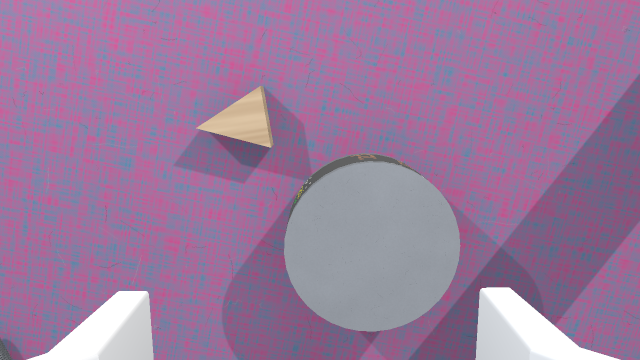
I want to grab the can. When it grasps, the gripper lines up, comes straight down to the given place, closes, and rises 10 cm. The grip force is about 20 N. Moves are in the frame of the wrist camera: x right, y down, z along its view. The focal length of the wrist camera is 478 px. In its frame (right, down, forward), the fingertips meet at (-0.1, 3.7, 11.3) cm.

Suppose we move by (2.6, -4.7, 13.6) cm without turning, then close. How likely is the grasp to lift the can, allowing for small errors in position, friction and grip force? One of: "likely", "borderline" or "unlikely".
unlikely

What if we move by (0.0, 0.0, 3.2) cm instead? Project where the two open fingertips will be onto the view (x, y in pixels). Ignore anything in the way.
(189, 302) and (442, 299)

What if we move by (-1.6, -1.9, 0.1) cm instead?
(86, 254) and (409, 251)

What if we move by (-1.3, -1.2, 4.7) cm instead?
(162, 253) and (392, 251)

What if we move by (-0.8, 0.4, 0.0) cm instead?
(119, 352) and (444, 349)

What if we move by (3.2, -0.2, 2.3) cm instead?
(294, 301) and (564, 299)

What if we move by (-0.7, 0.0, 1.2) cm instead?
(139, 322) and (434, 319)

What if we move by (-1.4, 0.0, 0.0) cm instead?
(94, 336) and (420, 333)
